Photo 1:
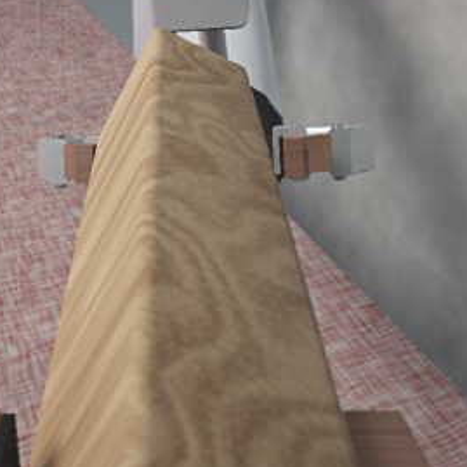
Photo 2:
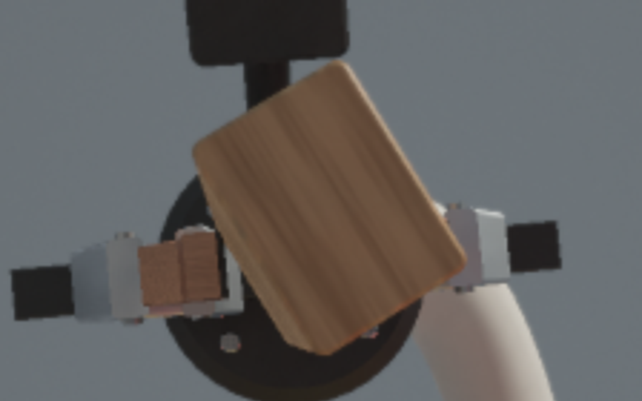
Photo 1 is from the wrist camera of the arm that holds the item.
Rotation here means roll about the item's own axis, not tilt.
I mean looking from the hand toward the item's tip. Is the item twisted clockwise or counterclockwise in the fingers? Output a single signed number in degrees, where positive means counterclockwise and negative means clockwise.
-26
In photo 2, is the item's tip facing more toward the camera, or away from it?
toward
